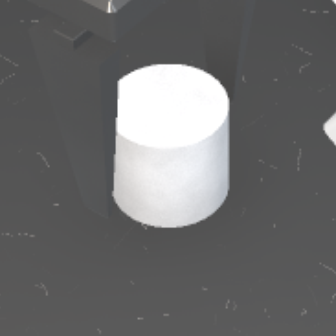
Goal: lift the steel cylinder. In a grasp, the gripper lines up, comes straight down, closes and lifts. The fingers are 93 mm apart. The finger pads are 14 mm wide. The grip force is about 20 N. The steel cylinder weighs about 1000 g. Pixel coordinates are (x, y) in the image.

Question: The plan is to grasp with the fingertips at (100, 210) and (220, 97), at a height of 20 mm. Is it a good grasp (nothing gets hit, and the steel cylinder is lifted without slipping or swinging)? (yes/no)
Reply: yes
